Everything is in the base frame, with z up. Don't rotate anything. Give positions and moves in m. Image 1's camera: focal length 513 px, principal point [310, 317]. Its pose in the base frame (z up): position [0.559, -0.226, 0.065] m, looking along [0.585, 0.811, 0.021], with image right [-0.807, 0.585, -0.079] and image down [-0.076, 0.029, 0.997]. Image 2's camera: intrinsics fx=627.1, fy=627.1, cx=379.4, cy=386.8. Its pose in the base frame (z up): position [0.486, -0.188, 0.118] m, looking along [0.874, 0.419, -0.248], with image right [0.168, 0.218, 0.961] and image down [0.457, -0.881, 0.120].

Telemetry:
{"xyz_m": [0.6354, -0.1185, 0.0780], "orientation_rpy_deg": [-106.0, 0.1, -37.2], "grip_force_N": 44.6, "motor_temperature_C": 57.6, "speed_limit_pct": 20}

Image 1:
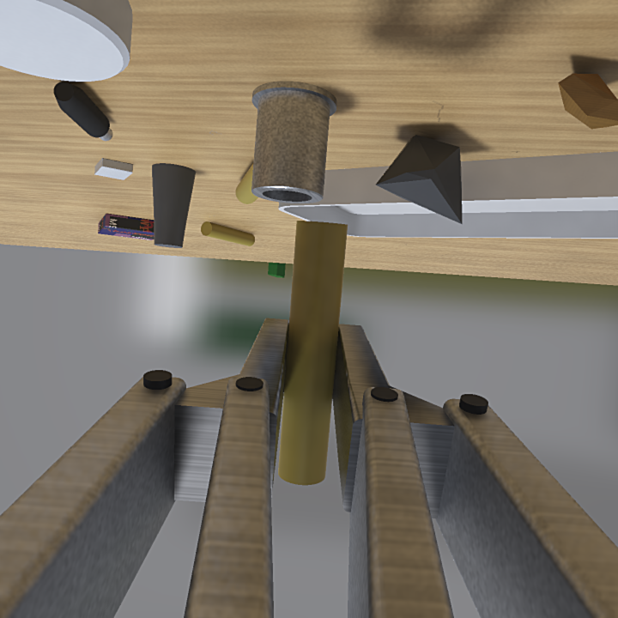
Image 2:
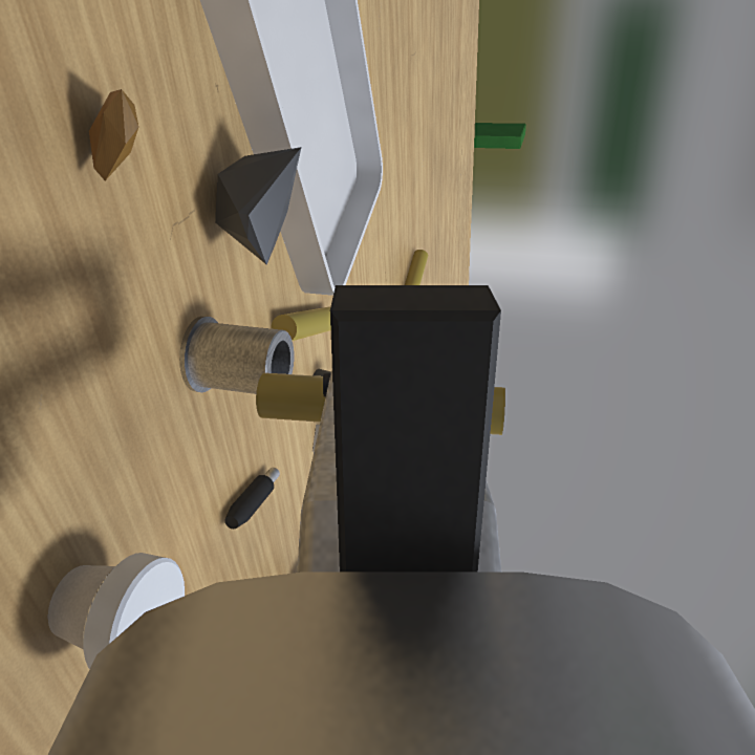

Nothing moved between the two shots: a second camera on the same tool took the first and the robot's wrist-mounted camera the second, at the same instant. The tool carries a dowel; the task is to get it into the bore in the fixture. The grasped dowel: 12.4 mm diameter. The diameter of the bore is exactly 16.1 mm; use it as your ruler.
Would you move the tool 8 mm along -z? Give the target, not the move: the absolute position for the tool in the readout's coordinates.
[0.6354, -0.1185, 0.0700]
